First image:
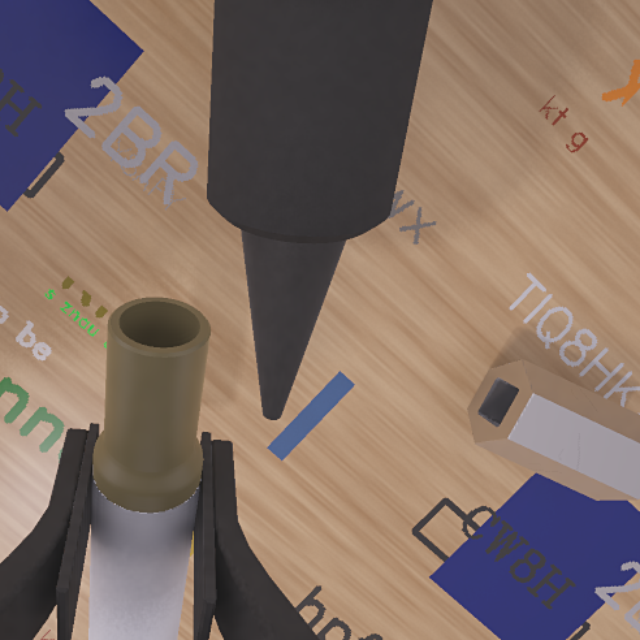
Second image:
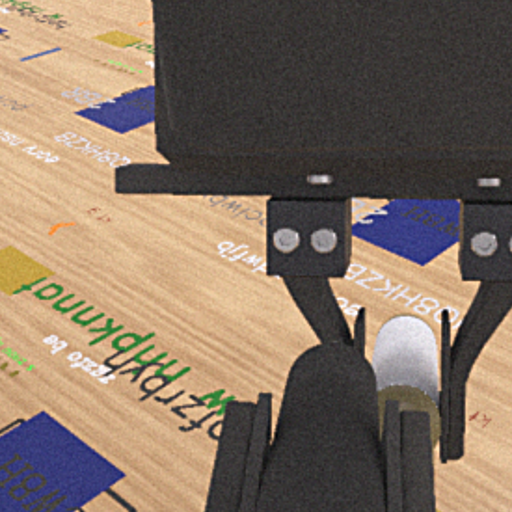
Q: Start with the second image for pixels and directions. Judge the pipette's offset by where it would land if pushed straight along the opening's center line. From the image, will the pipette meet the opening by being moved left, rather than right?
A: No
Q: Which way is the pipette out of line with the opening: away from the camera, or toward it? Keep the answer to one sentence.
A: It is out of line toward the camera.
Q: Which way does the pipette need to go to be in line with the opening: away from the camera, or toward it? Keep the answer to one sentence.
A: It needs to go away from the camera.
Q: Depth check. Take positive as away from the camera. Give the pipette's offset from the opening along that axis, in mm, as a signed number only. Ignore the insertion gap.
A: -25.6
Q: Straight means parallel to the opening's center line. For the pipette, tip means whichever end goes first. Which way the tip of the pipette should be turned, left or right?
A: It should be turned to the right.
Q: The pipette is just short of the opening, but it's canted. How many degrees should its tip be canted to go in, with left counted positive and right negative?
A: -4°
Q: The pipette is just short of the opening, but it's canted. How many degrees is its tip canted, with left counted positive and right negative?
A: +4°
